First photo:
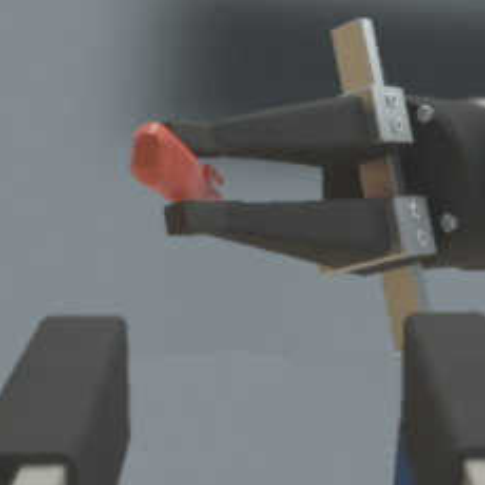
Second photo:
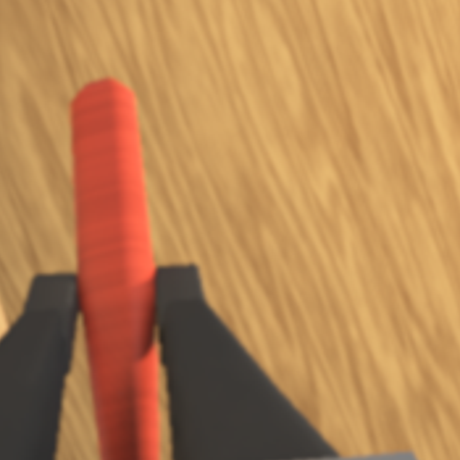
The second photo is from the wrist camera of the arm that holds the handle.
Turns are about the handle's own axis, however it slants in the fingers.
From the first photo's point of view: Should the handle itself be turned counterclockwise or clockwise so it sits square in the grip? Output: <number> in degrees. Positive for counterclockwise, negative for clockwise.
16
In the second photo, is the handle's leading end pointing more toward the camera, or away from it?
Away
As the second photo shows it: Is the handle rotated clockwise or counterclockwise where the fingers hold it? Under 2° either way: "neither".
Counterclockwise
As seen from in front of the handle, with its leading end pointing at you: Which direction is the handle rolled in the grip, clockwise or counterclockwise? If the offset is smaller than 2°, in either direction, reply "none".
Clockwise
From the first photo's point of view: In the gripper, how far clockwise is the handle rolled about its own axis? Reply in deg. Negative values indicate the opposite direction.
16
